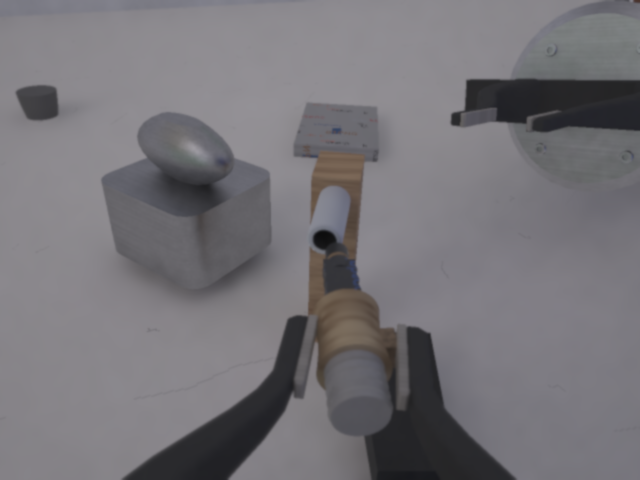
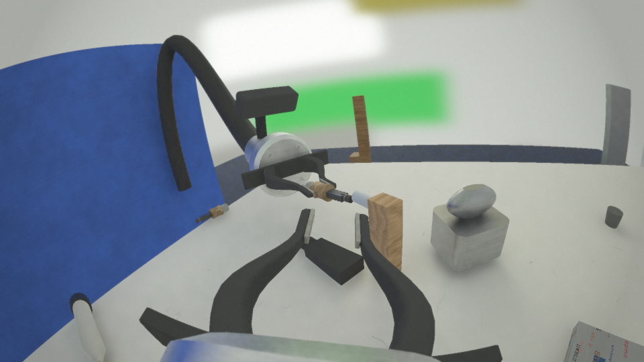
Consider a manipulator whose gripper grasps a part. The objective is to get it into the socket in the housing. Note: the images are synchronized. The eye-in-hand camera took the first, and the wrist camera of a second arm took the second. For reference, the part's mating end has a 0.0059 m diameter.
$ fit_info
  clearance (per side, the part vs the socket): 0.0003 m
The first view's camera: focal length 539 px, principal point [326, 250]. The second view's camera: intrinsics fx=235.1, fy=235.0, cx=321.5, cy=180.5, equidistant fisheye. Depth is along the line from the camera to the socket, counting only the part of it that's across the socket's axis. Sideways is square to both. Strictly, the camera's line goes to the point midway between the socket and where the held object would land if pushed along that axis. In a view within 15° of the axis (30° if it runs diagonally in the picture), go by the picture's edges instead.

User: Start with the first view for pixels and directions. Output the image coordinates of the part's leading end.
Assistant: [336, 251]
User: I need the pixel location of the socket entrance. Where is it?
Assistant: [324, 240]
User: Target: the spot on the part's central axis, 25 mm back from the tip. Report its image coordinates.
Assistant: [345, 315]
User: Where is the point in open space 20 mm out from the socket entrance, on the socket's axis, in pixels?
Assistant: [312, 286]
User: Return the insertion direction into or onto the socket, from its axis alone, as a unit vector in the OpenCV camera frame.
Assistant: [0.13, -0.54, 0.83]
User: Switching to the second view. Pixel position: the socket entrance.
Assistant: [356, 196]
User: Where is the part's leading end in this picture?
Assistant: [351, 199]
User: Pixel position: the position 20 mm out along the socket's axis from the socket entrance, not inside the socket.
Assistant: [341, 189]
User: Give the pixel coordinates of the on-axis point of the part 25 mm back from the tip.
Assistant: [329, 193]
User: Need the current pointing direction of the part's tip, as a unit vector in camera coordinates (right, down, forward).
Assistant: [0.65, 0.16, -0.74]
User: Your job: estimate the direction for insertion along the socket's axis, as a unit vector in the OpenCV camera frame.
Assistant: [0.49, 0.22, -0.84]
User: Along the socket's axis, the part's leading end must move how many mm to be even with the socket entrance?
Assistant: 1.6 mm
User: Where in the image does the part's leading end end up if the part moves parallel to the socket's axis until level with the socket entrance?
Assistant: [352, 200]
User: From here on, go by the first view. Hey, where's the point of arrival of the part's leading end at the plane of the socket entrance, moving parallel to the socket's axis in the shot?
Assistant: [337, 248]
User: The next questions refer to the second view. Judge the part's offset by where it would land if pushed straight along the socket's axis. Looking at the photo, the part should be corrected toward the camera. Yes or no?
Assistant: No
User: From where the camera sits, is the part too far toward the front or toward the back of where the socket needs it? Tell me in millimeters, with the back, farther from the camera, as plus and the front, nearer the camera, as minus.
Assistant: -1.3 mm
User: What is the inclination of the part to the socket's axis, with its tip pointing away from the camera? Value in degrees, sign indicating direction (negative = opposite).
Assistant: 9
